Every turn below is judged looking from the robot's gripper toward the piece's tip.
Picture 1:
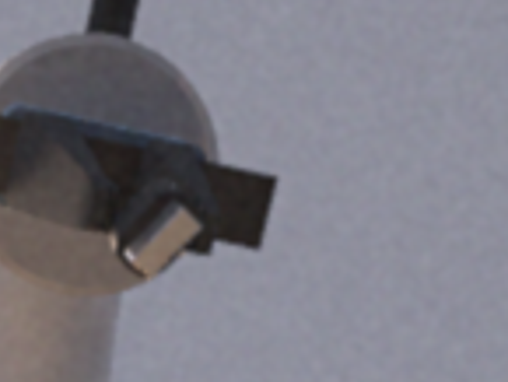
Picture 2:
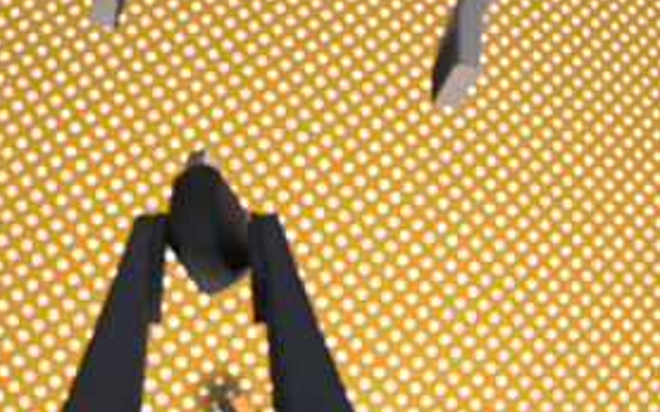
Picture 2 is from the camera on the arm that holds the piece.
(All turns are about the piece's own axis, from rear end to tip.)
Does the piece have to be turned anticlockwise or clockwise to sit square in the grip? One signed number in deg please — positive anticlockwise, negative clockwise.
-31
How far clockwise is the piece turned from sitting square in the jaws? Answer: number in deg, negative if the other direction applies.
-31
